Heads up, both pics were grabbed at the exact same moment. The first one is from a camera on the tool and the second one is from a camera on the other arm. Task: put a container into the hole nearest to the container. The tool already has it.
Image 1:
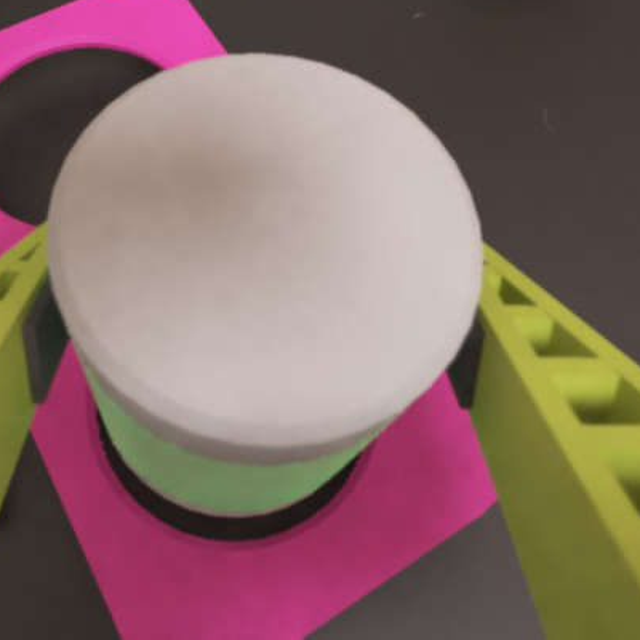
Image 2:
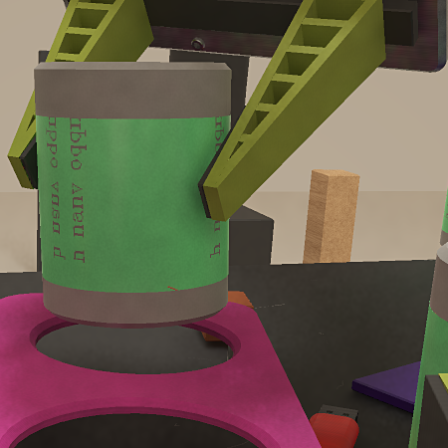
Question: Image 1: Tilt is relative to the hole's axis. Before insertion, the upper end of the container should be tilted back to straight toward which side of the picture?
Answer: Left
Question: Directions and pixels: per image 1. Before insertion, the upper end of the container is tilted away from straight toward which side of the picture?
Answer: Right
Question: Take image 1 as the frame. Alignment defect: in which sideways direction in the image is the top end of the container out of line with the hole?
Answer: Right
